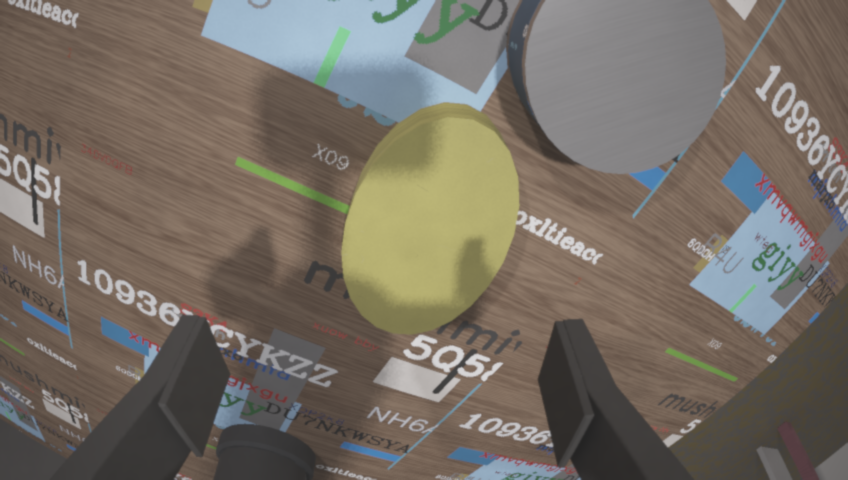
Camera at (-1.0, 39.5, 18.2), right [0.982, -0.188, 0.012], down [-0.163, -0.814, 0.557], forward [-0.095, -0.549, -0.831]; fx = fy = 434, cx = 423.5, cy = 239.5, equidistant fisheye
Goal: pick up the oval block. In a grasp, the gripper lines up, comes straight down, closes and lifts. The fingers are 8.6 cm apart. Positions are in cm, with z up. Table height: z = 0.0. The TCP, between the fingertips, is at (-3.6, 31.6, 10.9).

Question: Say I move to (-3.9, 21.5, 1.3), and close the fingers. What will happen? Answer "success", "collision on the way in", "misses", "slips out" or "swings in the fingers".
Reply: misses

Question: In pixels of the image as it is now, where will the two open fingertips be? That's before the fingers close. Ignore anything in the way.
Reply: (354, 340) and (504, 339)
